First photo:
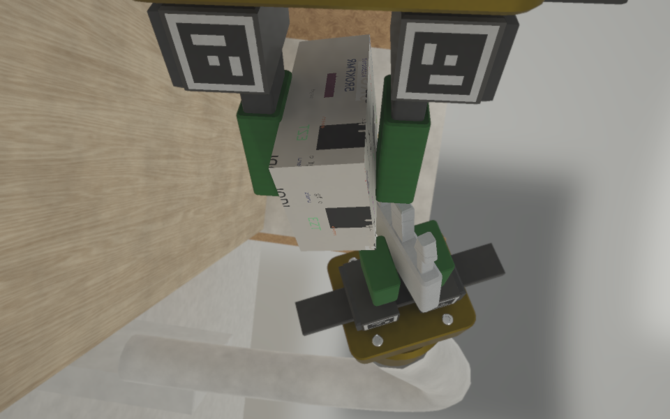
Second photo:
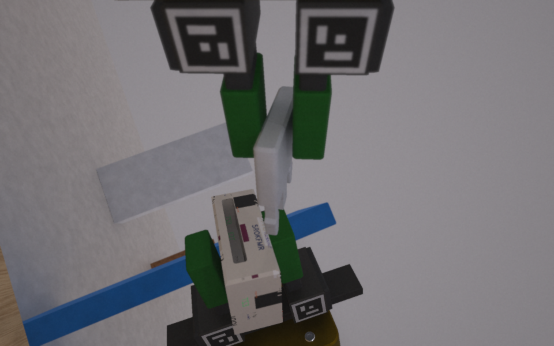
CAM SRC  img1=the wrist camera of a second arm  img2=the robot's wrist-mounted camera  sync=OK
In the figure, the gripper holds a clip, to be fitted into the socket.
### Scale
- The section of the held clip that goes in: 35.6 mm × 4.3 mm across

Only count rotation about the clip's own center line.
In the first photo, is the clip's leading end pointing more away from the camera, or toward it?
Toward
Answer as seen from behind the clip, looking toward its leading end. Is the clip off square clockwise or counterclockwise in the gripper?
Clockwise
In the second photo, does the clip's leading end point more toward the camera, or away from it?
Away
